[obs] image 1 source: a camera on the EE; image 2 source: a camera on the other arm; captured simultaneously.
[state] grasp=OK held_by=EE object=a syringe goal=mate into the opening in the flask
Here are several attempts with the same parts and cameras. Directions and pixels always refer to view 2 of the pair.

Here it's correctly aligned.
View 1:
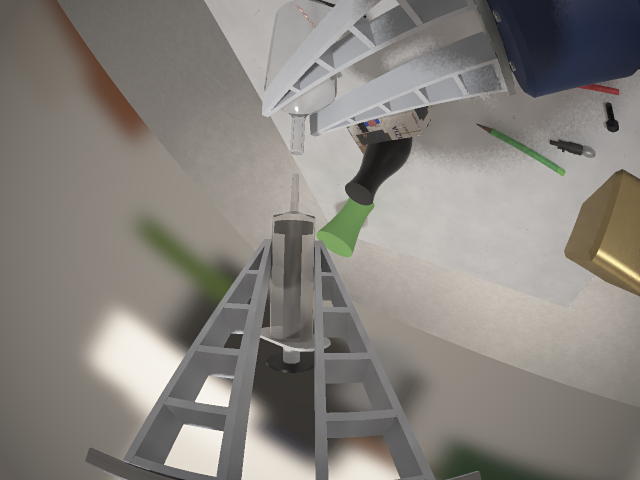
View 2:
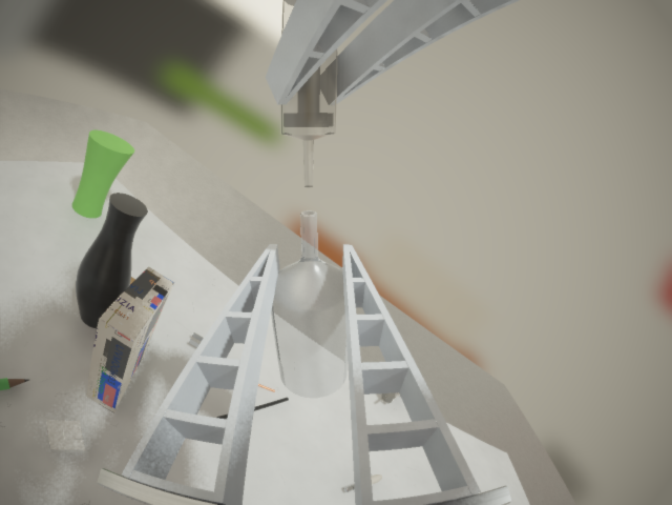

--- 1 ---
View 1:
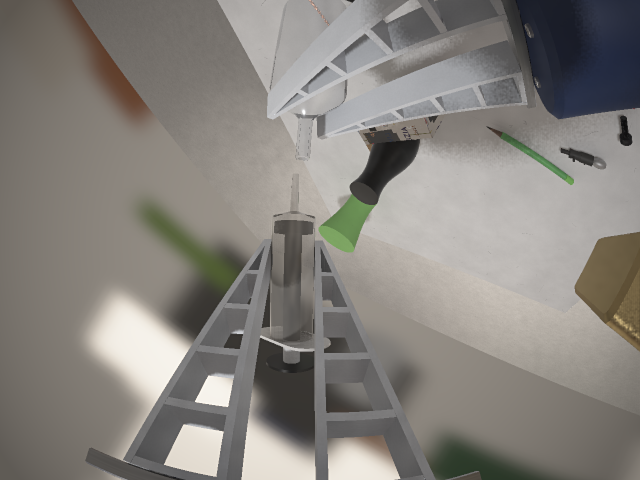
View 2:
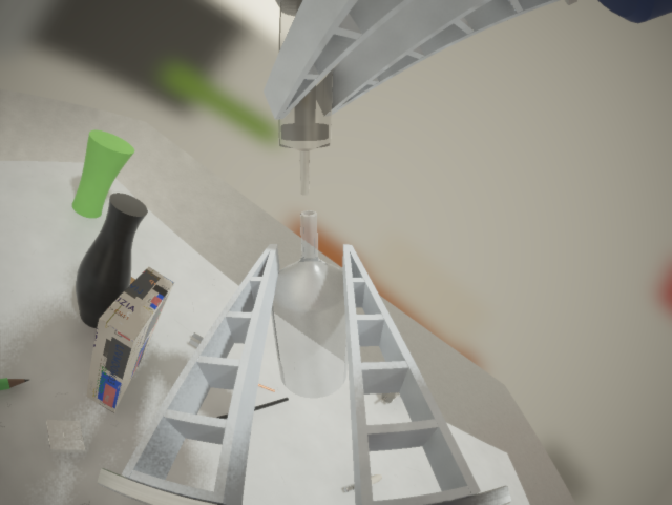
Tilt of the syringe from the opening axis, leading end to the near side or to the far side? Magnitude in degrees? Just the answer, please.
far side, 3°

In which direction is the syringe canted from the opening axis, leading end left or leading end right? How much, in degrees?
0°

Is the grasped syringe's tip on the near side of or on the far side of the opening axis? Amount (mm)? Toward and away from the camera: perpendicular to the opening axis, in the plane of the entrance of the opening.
far side, 7.5 mm

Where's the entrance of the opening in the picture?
(308, 213)
